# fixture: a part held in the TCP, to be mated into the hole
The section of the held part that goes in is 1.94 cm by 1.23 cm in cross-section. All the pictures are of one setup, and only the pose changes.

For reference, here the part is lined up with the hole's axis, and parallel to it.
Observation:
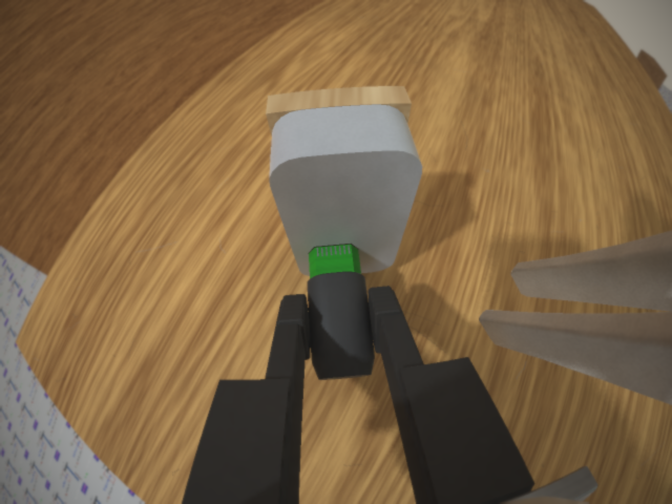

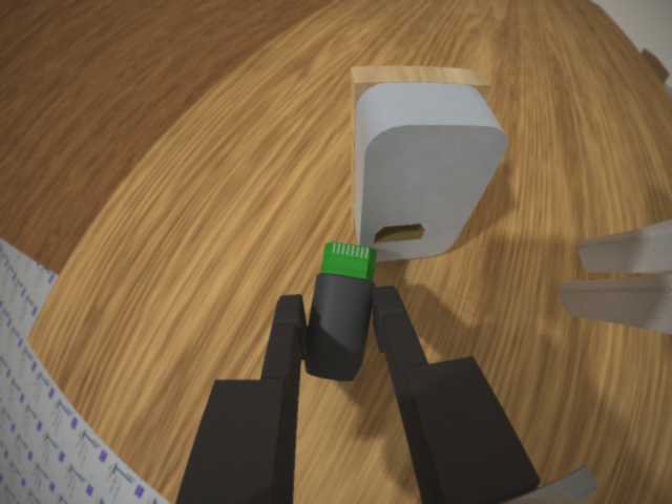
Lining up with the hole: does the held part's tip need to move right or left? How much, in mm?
19 mm right
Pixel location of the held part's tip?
(351, 247)

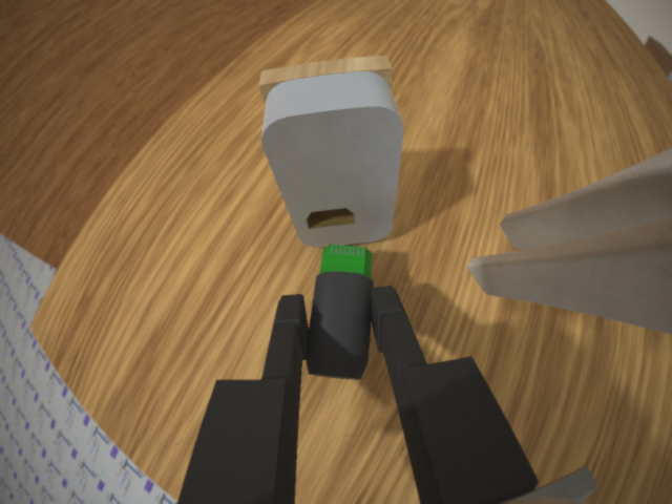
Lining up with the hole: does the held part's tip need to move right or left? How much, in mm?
6 mm left
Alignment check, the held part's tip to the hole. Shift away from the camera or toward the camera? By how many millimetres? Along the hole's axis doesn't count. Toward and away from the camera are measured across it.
3 mm toward
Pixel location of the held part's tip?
(347, 252)

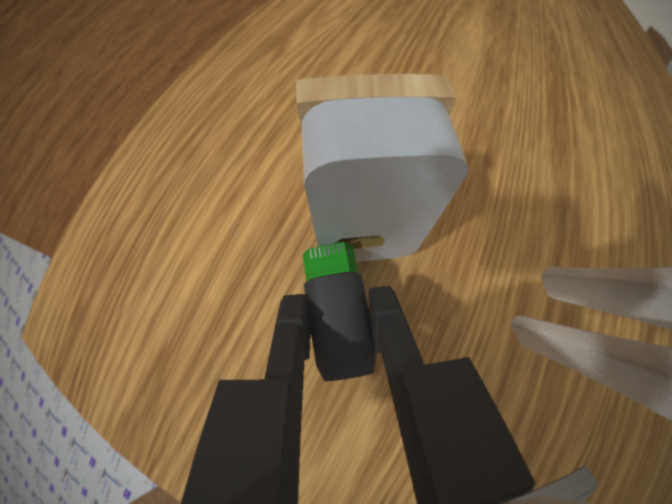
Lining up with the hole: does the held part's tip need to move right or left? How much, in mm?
12 mm right
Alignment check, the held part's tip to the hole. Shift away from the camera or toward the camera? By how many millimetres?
2 mm toward
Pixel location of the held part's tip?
(327, 250)

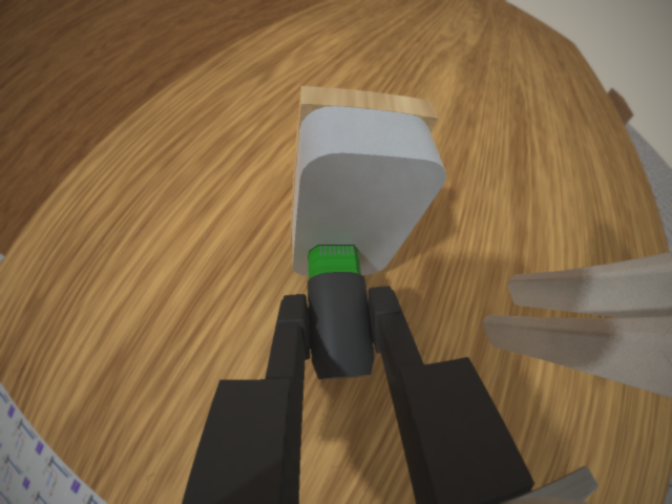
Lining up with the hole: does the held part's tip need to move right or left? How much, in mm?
0 mm
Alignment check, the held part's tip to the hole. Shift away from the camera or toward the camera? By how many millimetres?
0 mm
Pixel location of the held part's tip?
(333, 252)

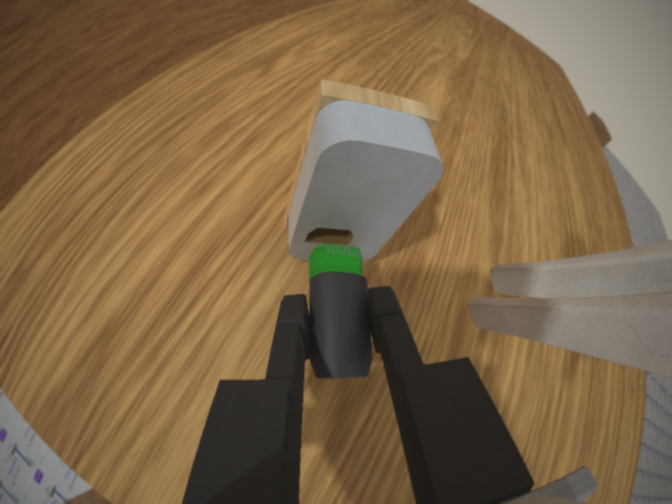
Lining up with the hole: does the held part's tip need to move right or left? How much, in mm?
2 mm left
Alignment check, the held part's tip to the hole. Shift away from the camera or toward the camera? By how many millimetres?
4 mm away
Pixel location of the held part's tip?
(337, 252)

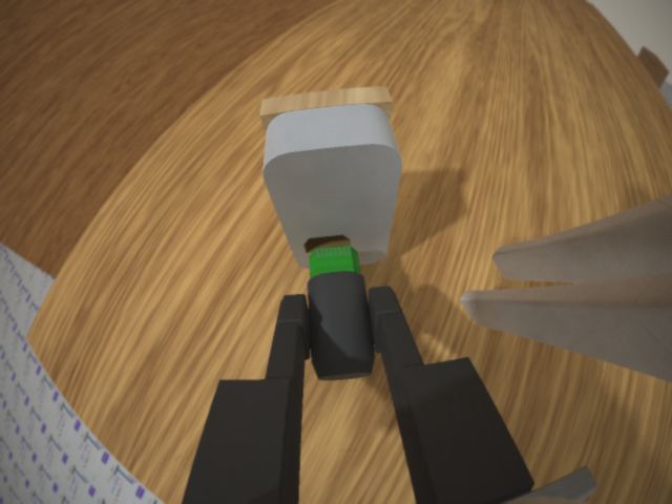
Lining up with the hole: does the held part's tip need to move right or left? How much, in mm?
2 mm left
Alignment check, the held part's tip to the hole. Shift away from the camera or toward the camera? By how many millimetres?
3 mm away
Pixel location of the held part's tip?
(333, 255)

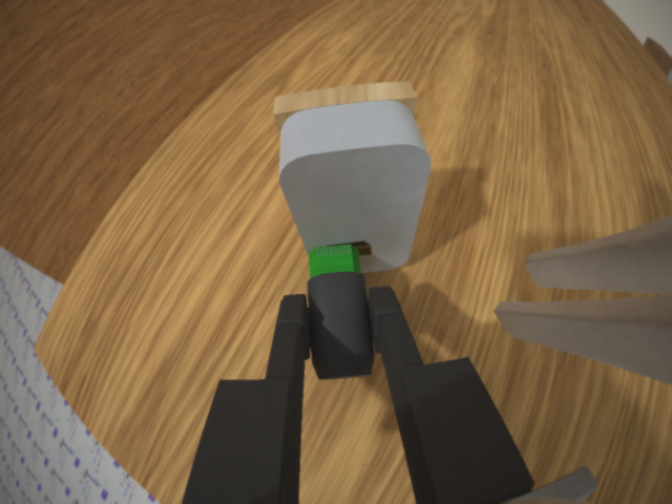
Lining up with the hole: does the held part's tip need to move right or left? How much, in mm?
5 mm right
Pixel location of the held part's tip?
(333, 252)
